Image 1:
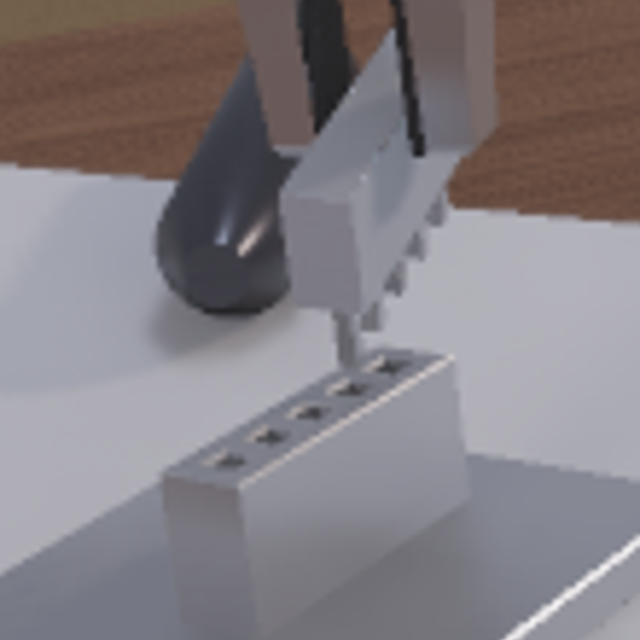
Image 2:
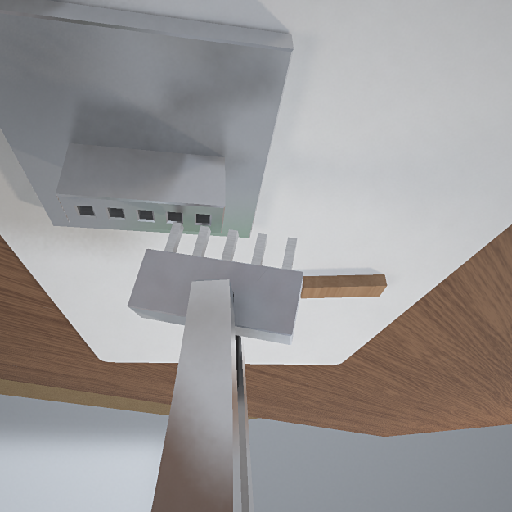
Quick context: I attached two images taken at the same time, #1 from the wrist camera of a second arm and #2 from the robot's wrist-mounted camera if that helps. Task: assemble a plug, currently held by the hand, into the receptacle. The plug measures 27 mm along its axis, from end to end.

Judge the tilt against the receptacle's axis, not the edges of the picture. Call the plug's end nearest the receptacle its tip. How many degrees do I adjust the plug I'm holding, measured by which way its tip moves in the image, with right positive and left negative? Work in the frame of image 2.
-12°
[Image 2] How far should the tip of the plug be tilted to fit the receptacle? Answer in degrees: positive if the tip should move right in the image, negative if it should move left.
-12°
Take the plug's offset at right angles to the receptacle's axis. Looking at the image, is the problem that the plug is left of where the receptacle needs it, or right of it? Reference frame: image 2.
It's right of it.
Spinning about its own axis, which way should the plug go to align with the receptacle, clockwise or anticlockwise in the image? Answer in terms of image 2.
It should go clockwise.
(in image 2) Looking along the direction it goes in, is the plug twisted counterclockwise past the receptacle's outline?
Yes.
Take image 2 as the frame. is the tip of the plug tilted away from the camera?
no
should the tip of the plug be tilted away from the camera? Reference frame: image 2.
yes
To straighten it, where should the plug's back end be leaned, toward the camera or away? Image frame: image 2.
It should be leaned toward the camera.
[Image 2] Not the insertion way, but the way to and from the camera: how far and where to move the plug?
5 mm farther from the camera
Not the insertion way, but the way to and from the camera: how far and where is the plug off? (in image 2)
5 mm too close to the camera
